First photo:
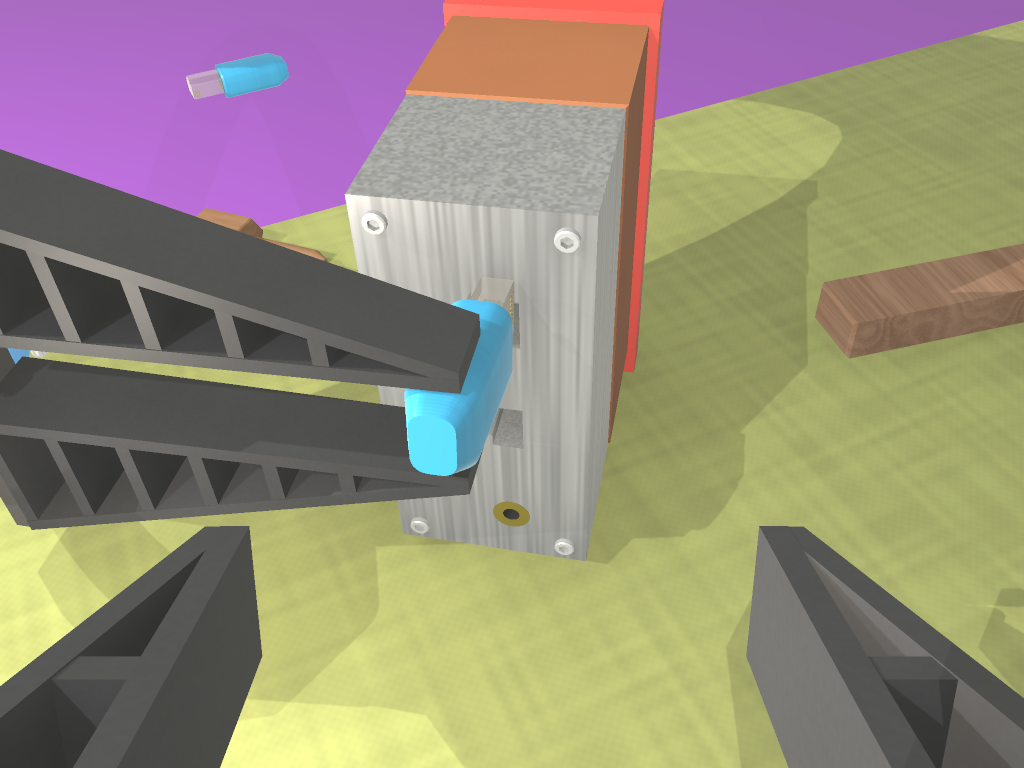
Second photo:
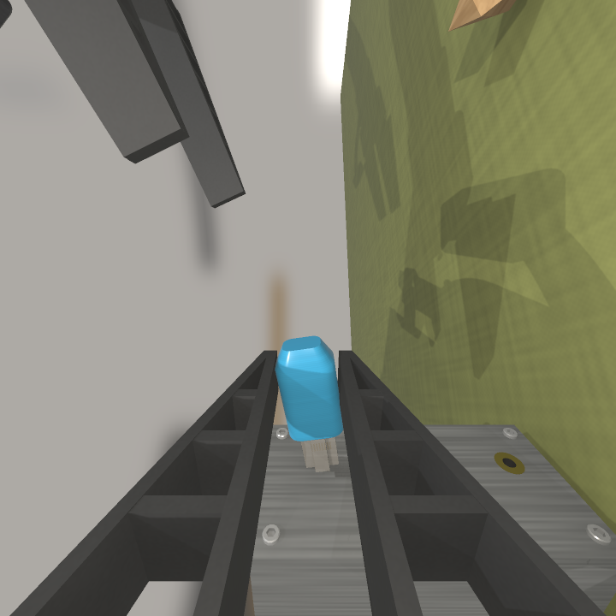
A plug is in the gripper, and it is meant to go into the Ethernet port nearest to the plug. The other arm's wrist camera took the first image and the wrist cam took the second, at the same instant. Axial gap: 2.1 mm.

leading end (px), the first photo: (498, 303)
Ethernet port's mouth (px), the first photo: (502, 324)
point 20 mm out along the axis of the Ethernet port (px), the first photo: (480, 389)
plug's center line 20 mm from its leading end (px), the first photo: (473, 356)
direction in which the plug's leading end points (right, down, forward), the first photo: [0.22, -0.55, 0.81]
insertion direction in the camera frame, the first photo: [0.21, -0.67, 0.71]
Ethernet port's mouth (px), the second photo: (341, 462)
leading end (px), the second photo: (322, 458)
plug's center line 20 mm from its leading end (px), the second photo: (314, 414)
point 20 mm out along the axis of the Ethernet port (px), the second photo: (343, 418)
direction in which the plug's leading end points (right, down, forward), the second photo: [0.15, 0.93, 0.35]
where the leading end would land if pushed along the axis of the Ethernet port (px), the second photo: (322, 463)
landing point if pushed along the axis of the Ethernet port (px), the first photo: (500, 297)

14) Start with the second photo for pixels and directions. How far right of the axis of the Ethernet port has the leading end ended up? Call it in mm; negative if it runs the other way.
-7.0

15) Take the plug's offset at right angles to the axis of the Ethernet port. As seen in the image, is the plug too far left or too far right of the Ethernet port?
Too far left

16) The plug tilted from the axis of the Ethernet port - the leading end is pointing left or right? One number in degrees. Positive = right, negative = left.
9

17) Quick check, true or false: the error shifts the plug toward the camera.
True

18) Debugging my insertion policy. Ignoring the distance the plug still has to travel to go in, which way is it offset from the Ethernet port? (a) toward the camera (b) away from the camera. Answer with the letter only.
a

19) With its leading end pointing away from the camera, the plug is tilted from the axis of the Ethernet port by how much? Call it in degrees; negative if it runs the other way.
1

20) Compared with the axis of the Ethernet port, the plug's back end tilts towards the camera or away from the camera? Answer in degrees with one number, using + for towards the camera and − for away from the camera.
1

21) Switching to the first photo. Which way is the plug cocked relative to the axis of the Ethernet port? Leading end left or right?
right

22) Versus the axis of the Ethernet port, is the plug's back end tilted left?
yes

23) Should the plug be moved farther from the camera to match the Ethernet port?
Yes

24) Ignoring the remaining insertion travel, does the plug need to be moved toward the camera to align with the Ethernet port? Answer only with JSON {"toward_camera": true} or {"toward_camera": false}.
{"toward_camera": false}
